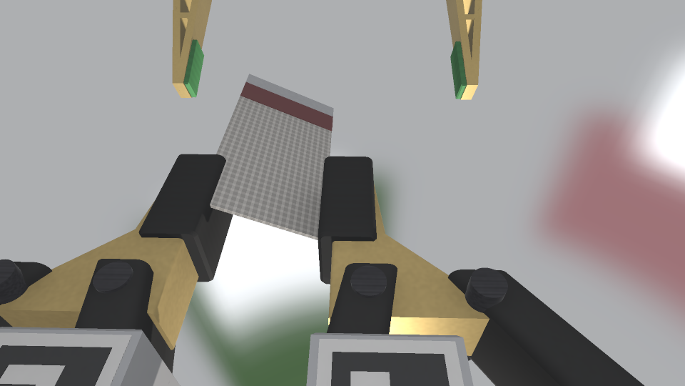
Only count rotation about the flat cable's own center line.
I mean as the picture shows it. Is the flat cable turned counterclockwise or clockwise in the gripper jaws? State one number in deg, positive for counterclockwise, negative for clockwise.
-24
